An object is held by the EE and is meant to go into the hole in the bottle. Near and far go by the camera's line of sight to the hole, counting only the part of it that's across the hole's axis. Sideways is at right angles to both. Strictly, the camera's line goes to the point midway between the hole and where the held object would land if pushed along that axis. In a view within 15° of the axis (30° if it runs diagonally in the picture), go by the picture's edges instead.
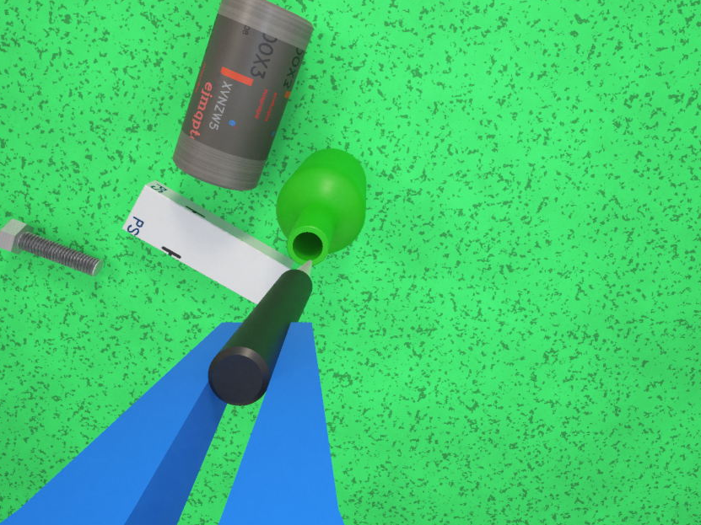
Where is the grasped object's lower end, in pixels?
(310, 261)
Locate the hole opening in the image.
(307, 246)
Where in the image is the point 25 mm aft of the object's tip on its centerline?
(301, 276)
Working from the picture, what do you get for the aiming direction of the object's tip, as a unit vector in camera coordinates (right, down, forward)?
[0.00, -0.12, 0.99]
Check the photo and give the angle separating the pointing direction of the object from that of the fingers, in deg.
9
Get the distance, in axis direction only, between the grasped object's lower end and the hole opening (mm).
9
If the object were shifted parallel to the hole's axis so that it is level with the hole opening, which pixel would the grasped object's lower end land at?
(313, 253)
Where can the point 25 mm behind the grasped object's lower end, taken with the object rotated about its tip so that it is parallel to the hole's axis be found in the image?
(301, 287)
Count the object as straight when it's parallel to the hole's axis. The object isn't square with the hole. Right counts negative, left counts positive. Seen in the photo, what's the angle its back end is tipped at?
3°
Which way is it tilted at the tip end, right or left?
right
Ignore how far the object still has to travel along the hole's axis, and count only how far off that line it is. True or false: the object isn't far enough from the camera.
False
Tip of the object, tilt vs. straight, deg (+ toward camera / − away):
-8°
